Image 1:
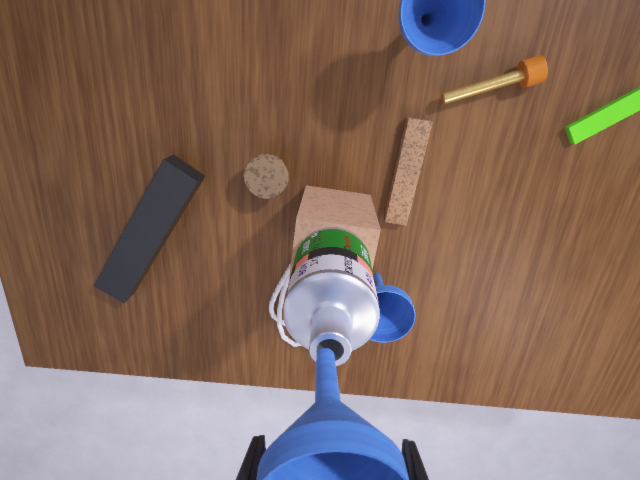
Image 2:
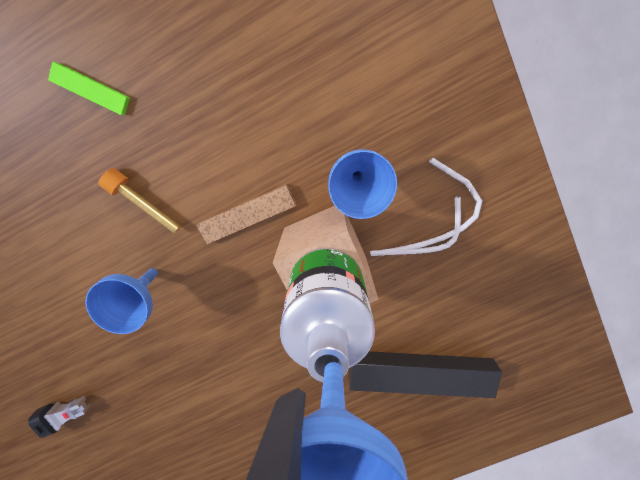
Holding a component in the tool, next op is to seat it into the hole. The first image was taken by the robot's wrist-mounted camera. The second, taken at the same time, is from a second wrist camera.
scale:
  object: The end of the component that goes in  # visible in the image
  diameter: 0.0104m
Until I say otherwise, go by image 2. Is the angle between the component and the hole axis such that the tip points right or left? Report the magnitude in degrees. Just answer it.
2.0° right
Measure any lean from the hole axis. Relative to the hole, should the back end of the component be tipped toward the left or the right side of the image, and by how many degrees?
Toward the right side, 2.0 degrees
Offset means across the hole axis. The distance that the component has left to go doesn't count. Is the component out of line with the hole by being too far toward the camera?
No
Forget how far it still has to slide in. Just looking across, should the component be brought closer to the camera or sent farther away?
closer
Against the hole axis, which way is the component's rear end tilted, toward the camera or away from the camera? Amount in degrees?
3.1° toward
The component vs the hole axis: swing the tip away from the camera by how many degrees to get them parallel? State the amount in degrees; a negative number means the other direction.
-3.1
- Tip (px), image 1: (325, 355)
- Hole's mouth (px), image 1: (330, 350)
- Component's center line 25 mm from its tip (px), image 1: (327, 396)
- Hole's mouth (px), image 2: (328, 366)
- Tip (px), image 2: (333, 370)
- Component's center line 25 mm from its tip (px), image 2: (332, 406)
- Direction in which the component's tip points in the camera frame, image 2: [0.04, -0.27, 0.96]
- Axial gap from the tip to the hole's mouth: 2 mm
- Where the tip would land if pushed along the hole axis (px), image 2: (333, 367)
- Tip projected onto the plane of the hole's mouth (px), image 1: (325, 353)
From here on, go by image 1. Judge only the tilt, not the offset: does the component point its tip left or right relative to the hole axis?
Left
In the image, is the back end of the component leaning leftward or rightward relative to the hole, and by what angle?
Rightward, 3.6°
